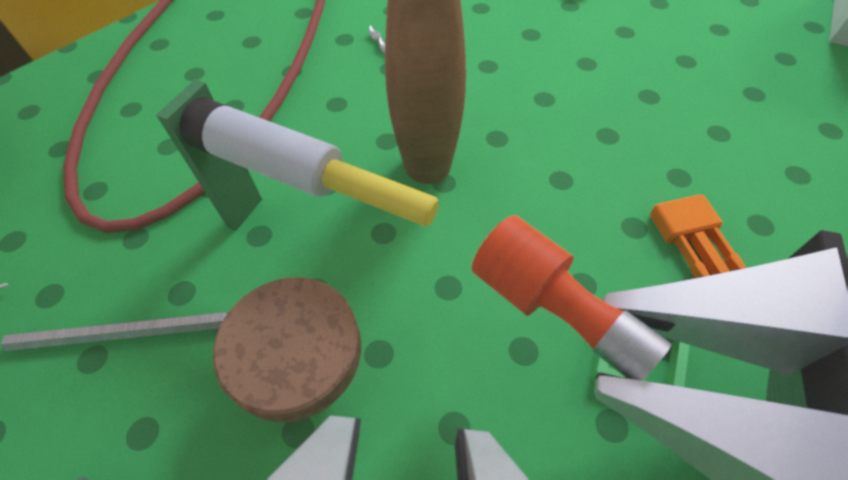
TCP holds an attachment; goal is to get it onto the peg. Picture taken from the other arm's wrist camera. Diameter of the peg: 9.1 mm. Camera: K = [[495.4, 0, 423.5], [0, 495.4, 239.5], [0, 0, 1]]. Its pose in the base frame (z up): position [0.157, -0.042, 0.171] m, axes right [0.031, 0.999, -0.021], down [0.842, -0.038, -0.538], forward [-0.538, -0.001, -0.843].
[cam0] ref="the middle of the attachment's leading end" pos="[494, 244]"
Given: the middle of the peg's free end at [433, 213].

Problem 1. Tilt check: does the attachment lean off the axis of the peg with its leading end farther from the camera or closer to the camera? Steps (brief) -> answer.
If it were straight, the attachment would be seen about 83° from end-on
It's seen about 73° from end-on
Its back end leans 83 - 73 = 10° closer to the camera, so its leading end points farther from the camera
So: Farther

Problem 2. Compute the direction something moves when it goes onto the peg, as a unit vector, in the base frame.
[-0.47, -0.88, 0.00]

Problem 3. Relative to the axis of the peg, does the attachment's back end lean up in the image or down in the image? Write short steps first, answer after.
Leading end at [494, 244]
50 mm back along its center line: [650, 362]
If it were straight, that would be at [672, 314]
The difference has a component of 51.1 px down in the image
At about 3.93 px/mm, that's 51.1 / 3.93 = 13.0 mm
Its back end leans asin(13.0 / 50) = 15° that way, so its leading end points up in the image
So: Down

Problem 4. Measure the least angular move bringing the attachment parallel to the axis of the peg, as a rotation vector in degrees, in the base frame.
[-1, 0, 18]

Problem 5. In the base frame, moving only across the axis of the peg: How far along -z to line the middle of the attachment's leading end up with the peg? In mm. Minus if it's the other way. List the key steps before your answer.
Move down in the image ≈ -2.0 mm, along [0.75, -0.40, -0.54]
Move farther from the camera ≈ -3.2 mm, along [-0.47, 0.25, -0.84]
z: -2.0 × -0.54 + -3.2 × -0.84 = 3.8 mm
So: -3.8

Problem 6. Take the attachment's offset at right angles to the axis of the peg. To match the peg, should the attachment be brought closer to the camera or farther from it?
Closer
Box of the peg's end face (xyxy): [427, 200, 438, 224]
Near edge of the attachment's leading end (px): [484, 238]
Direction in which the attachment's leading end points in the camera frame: [-0.71, -0.58, 0.40]
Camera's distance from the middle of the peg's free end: 14.4 cm
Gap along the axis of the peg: 19.6 mm
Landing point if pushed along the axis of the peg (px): [433, 220]
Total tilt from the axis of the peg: 18°
